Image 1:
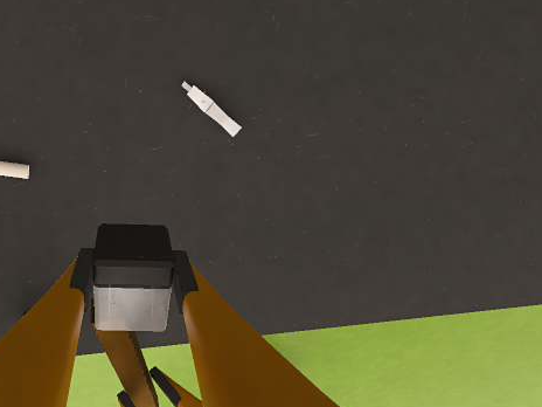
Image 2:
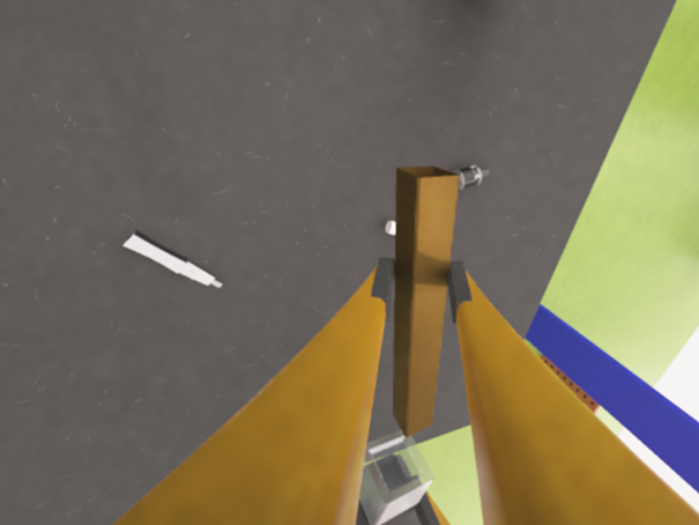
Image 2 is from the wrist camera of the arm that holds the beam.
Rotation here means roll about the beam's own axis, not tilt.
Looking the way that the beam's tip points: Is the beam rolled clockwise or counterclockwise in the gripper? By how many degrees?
counterclockwise, 30 deg
